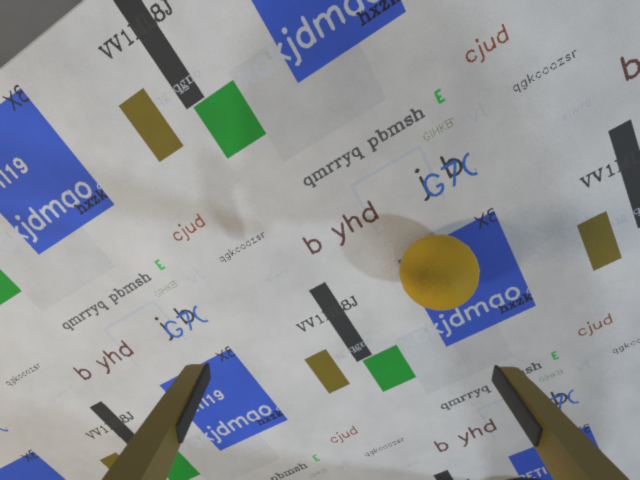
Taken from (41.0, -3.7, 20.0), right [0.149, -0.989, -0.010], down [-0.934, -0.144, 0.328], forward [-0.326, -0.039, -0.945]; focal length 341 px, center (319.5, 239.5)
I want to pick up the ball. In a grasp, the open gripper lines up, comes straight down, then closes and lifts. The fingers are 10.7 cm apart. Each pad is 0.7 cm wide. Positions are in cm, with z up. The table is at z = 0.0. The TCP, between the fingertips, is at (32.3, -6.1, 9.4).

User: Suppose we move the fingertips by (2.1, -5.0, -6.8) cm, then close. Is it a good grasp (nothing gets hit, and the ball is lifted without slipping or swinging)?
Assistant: Yes

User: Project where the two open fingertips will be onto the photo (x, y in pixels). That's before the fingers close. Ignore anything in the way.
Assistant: (341, 266) and (534, 267)

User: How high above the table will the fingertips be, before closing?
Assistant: 2.5 cm

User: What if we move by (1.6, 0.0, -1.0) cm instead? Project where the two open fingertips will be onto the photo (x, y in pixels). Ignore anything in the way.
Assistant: (220, 319) and (493, 321)

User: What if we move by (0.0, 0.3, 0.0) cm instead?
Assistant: (203, 369) and (485, 371)
